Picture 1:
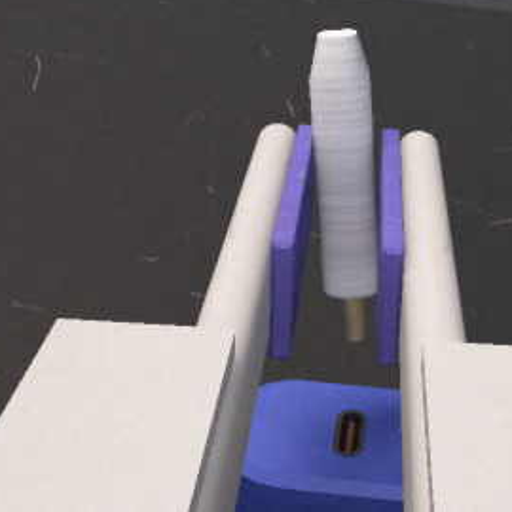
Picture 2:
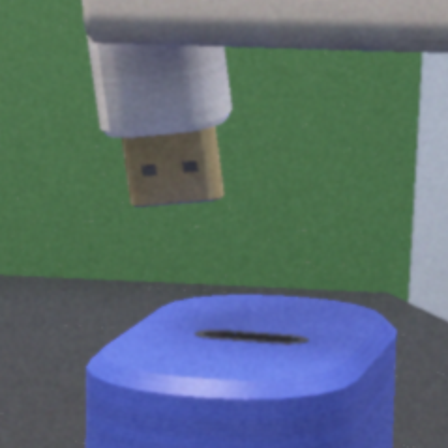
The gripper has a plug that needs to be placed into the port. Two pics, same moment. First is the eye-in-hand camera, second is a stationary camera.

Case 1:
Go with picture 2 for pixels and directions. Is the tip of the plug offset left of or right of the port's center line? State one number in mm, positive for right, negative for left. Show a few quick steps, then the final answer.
Tip at (177, 201), port at (251, 337)
Gap along the axis ≈ 11.8 mm
Pushed straight in, it lands at (175, 332)
Its miss has a component of 76.1 px left
Scale that way ≈ 11.47 px/mm
Offset = 76.1 / 11.47 = 6.6 mm
Final answer: -6.6
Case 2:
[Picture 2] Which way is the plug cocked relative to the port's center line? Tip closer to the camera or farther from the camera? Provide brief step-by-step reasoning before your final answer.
Tip at (177, 201)
10 mm back along its center line: (162, 91)
If it were straight, that would be at (179, 88)
The difference has a component of 1.0 px closer to the camera
At about 1.25 px/mm, that's 1.0 / 1.25 = 0.8 mm
Its tail end leans asin(0.8 / 10) = 5° that way, so its tip points farther from the camera
Final answer: Farther
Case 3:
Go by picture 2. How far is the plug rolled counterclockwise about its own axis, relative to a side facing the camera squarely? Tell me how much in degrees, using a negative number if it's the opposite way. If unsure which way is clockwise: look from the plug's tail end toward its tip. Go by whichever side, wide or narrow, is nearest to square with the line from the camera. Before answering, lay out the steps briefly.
Across its tip, its midline runs from (131, 205) to (223, 197)
Square to the camera, that would run from (130, 207) to (224, 195)
So it's rolled about 13° clockwise
Final answer: -13
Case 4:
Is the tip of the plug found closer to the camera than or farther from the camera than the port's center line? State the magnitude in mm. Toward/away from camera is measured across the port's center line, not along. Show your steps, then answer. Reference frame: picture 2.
Picture 2: tip at (177, 201), port at (251, 337)
Picture 1: tip at (355, 330), port at (350, 432)
Let g be the gap along the axis, d the offset away from picture 2's camera, and s the offset to the right in picture 2
s ≈ -6.6 mm
In picture 2 it looks 11.8 mm out along the axis: 0.98 g + 0.21 d = 11.8
In picture 1 it looks 0.1 mm across the axis (right is positive): 0.98 d + 0.18 s = 0.1
Solving: g = 11.8 mm, d = 1.3 mm
Final answer: Farther, 1.3 mm
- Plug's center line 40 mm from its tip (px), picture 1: (338, 56)
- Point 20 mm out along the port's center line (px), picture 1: (356, 303)
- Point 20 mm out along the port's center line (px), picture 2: (256, 111)
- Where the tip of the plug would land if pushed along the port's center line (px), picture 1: (352, 402)
